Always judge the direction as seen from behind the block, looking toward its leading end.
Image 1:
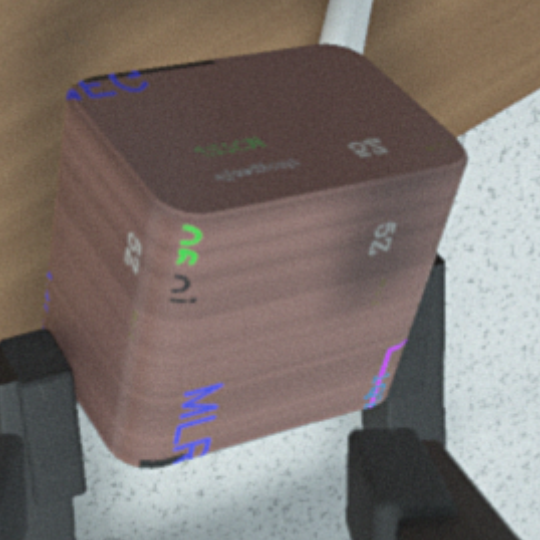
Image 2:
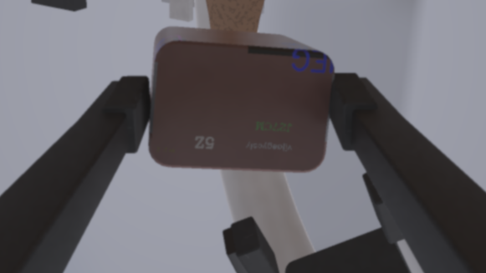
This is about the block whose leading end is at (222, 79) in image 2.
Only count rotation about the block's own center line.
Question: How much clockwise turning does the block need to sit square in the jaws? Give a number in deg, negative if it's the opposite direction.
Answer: -6
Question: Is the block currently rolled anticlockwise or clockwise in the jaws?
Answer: Clockwise
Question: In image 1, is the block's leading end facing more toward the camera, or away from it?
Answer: Toward
